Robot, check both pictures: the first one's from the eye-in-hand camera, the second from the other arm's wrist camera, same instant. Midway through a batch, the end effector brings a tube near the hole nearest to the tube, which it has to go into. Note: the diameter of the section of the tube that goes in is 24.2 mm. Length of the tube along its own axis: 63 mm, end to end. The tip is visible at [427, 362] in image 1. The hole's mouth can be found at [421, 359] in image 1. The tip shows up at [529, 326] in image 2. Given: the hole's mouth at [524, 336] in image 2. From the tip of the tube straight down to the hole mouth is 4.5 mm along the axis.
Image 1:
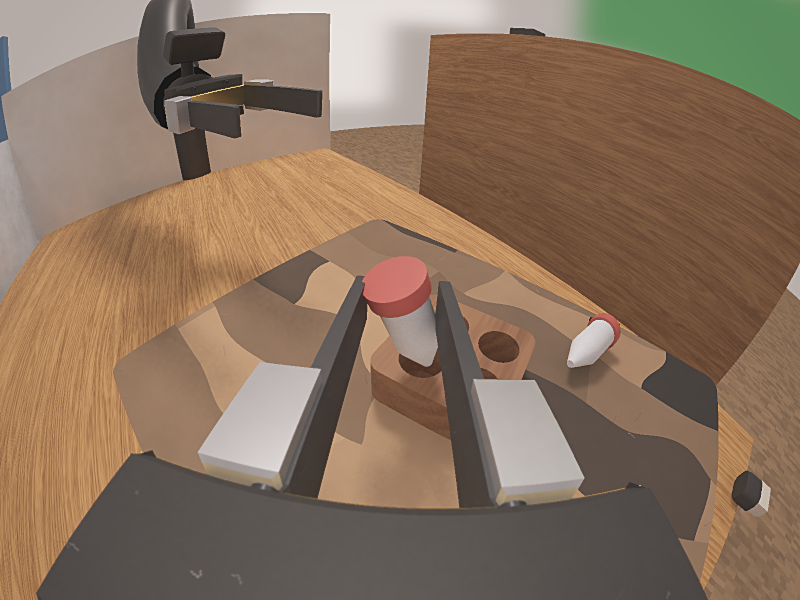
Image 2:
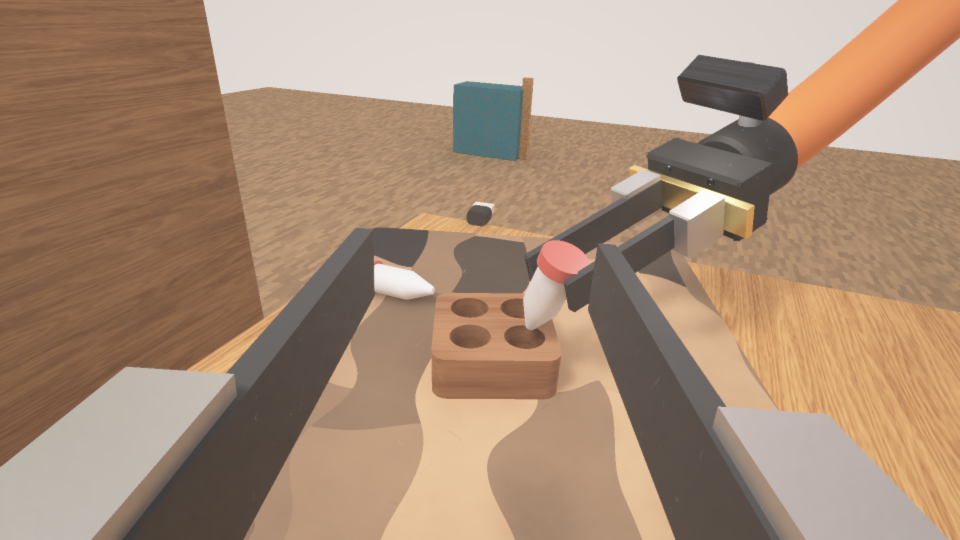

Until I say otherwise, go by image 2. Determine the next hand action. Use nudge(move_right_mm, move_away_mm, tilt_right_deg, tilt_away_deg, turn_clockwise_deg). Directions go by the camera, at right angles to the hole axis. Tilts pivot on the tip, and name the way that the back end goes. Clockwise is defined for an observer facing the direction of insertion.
nudge(-2.9, -5.5, -16, 12, 0)
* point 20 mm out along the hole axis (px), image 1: [425, 334]
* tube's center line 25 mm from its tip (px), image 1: [415, 334]
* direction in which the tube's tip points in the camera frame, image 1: [0.29, 0.70, 0.66]
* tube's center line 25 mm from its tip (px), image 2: [543, 300]
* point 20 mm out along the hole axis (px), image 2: [526, 310]
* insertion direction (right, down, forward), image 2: [-0.03, 0.89, 0.46]
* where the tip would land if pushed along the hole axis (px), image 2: [529, 332]
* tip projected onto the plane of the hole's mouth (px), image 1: [426, 367]

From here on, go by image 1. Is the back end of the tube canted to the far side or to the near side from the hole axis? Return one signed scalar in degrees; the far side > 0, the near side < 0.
-7.5

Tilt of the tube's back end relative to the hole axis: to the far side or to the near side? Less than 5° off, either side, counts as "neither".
near side
